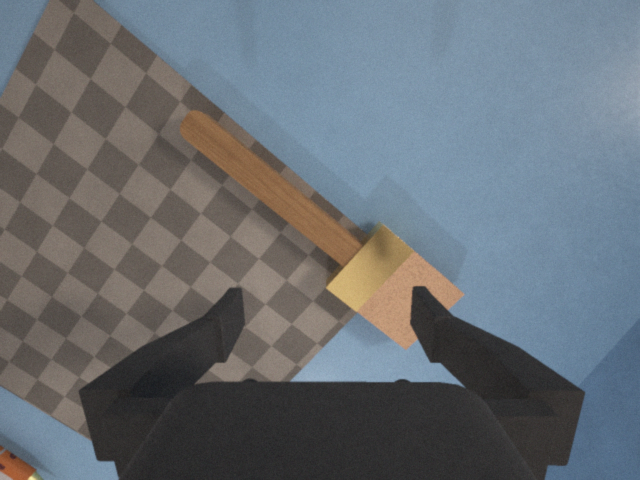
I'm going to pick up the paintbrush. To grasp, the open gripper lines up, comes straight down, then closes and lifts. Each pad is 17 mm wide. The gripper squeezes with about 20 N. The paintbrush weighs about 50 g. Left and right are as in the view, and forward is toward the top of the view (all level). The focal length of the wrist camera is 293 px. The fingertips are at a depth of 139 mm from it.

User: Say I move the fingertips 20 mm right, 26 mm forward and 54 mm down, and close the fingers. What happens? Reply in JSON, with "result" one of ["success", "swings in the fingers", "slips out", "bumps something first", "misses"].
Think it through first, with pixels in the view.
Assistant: Open fingertips: (296, 228) and (422, 227)
Their height above the table: 6 mm
Way in: a finger hits the paintbrush at (285, 215).
Answer: {"result": "bumps something first"}

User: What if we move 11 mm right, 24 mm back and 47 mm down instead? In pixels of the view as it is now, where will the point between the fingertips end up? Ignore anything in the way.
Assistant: (343, 306)

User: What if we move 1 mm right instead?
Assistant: (328, 306)
